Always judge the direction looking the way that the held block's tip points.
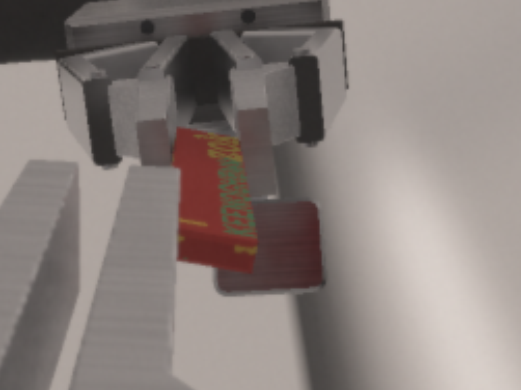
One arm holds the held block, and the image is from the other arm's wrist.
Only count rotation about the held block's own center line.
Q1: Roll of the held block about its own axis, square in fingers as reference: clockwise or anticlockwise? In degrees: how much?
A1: Anticlockwise, 17°
